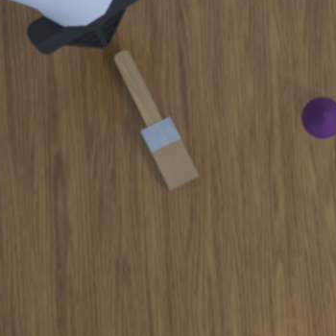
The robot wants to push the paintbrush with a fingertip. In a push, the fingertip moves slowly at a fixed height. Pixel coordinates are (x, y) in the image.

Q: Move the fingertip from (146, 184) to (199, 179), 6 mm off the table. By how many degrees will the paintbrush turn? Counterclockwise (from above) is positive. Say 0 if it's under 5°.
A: 22
